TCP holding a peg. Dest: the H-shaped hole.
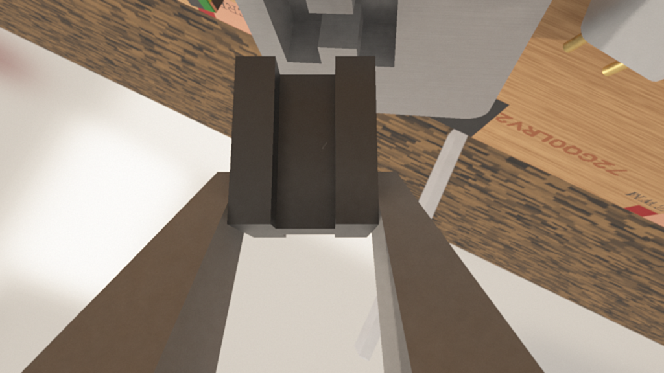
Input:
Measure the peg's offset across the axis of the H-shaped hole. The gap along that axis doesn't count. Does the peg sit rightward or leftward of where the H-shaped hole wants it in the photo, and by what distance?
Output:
Leftward, 5.5 mm
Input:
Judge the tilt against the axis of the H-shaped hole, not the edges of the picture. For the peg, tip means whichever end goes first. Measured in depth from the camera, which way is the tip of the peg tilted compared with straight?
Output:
Toward the camera
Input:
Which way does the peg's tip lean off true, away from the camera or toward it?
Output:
Toward
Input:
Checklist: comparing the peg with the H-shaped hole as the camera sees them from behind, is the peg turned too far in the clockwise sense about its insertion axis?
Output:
Yes
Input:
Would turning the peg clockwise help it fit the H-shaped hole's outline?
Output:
No.
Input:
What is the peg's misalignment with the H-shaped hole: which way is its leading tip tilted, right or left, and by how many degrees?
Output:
Left, 7.1 degrees
